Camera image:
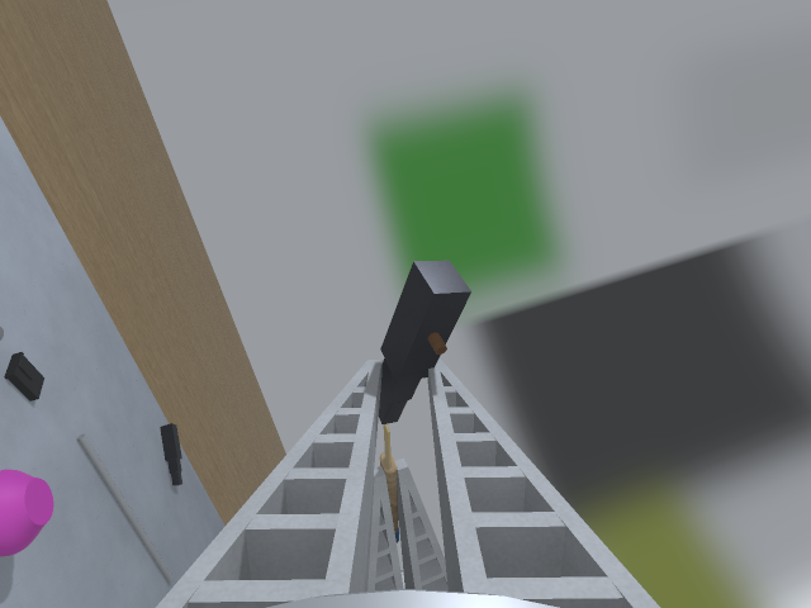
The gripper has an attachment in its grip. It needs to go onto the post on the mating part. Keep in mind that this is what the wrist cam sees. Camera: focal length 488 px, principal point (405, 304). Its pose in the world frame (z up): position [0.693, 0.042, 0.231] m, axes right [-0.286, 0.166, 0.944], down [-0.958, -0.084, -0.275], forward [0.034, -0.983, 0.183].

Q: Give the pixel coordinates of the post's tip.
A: (386, 426)
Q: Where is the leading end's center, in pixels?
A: (384, 410)
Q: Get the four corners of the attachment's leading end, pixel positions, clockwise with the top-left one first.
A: (370, 399), (386, 396), (398, 422), (381, 425)
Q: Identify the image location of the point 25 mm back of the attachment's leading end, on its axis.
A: (404, 363)
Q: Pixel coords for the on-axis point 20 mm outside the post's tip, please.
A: (384, 390)
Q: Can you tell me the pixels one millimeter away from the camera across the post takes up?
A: 2.3
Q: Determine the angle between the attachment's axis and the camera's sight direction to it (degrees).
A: 40
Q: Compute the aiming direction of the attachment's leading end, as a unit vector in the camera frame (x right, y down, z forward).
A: [-0.29, 0.73, 0.61]
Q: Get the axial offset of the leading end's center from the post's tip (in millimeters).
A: 11.0
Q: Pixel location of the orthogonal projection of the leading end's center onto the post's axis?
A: (385, 407)
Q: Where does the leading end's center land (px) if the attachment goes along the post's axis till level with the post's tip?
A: (385, 429)
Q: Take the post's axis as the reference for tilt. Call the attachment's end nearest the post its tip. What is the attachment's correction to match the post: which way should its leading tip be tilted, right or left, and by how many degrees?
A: Right, 17 degrees
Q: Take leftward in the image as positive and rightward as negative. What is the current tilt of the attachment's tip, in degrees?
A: 17°
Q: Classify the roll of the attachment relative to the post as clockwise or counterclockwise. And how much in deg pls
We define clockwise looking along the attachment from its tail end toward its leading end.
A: 2 degrees counterclockwise
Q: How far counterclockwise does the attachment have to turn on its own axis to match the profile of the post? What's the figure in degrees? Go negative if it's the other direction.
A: -2
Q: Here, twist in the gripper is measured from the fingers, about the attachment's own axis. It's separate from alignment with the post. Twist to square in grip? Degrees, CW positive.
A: +23°
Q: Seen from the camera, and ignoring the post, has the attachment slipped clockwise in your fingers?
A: No
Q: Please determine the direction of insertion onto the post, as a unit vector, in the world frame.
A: [-0.72, -0.69, -0.09]
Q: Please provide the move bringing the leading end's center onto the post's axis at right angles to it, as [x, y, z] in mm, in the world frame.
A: [0.7, -0.8, 0.8]
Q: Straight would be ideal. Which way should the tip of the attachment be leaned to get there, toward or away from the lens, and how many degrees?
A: Toward the lens, 2°
